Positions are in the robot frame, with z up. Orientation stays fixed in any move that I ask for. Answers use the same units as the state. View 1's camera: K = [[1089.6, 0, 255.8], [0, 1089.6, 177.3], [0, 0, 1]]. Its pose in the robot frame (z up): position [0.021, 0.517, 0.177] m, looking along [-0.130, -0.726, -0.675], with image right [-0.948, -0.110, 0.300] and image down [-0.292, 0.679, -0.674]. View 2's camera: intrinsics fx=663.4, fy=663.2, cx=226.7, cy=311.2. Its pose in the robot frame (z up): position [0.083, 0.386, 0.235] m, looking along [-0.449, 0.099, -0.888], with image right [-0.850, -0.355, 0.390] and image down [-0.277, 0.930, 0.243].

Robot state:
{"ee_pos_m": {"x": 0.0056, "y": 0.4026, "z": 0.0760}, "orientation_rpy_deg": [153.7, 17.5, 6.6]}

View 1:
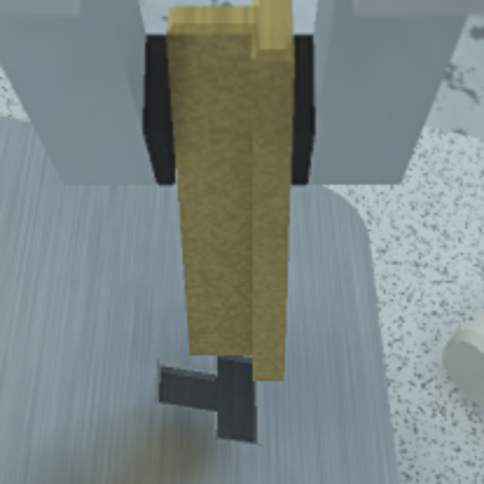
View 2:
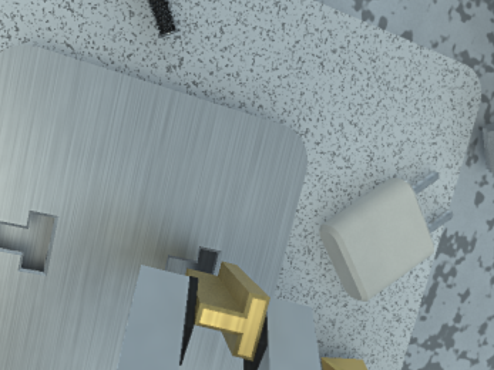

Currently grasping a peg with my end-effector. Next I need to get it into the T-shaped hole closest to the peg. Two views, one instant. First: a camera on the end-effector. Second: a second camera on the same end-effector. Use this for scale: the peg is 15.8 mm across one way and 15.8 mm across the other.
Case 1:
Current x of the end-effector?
0.0056 m

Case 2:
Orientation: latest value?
[153.7, 17.5, 6.6]

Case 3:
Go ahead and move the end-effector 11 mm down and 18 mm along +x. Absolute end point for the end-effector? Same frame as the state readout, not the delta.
{"x": 0.0236, "y": 0.4026, "z": 0.0650}
